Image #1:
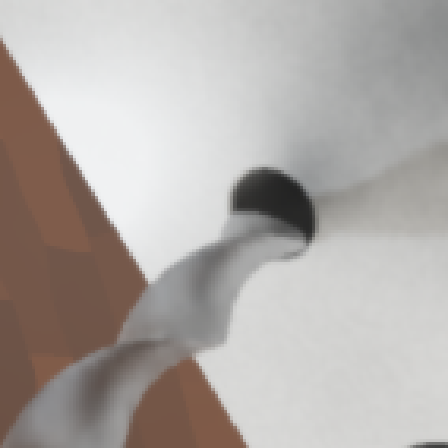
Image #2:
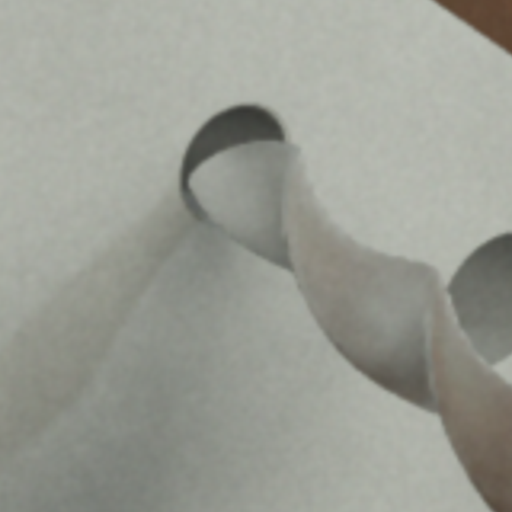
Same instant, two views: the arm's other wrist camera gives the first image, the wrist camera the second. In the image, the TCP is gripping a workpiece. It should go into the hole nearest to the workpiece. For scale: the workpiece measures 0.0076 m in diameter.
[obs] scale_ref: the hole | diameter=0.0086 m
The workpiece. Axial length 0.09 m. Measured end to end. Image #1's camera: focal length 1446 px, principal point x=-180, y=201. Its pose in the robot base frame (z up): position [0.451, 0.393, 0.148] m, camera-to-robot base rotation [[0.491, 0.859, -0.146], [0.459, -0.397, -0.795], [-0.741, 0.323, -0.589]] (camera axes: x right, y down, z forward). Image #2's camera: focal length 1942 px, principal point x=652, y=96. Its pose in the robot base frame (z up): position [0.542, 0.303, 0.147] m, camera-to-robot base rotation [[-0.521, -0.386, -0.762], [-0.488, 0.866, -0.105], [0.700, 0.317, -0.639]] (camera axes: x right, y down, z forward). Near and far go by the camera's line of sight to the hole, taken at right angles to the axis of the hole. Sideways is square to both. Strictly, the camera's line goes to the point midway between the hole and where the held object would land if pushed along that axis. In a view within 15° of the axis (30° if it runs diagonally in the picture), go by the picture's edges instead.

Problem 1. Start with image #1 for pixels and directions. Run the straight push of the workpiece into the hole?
No. Swing the workpiece's rear end 8° up in the image and 7° away from the camera, pivoting on its leading end. Move the workpiece 1 mm up in the image. Then guide it straight in.
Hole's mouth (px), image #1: x=270, y=214
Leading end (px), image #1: x=265, y=232
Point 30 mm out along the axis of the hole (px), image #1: x=55, y=340
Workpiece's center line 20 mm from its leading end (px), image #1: x=167, y=334
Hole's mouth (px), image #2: x=236, y=165
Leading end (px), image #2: x=240, y=167
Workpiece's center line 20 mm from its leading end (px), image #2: x=373, y=295
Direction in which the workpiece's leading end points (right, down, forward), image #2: [-0.56, -0.36, 0.75]
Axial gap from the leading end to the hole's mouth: 2 mm
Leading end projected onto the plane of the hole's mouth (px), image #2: x=225, y=158
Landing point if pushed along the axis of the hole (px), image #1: x=277, y=225
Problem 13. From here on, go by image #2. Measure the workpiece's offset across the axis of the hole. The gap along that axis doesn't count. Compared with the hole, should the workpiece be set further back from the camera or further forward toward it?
Further back
